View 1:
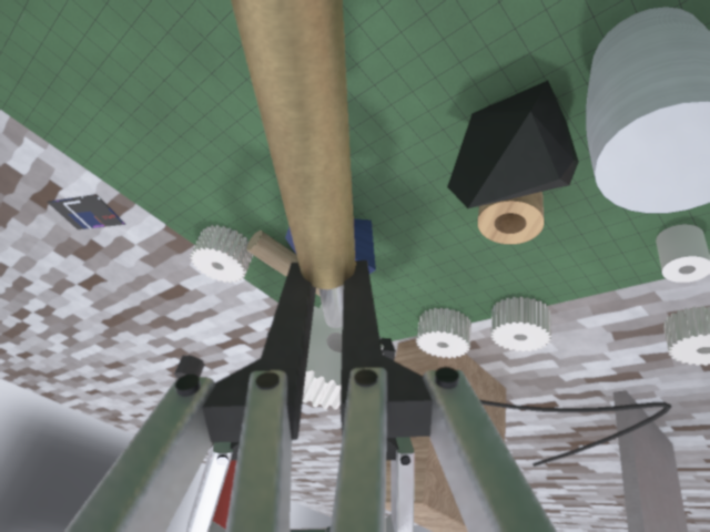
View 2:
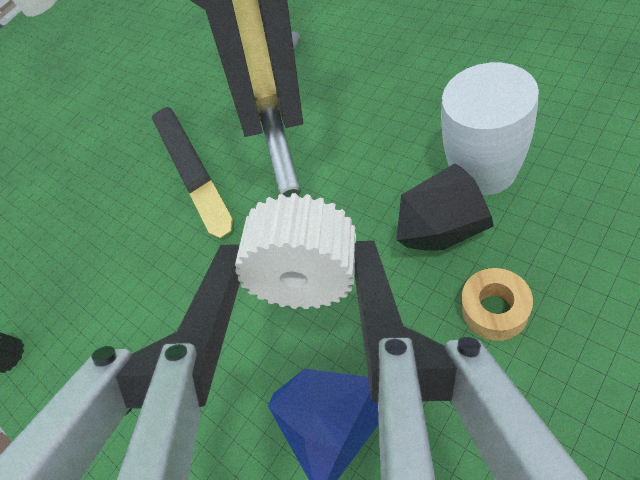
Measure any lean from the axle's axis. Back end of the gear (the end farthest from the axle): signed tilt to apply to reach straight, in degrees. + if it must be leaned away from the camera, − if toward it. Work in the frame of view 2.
15°
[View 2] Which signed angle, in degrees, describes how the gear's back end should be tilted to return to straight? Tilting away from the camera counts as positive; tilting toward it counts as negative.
+15°
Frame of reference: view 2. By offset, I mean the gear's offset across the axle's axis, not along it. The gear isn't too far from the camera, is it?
No, it isn't.
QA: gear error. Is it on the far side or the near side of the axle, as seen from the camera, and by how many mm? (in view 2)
Near side, 2.9 mm
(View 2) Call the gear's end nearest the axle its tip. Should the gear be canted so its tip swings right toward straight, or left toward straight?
Left
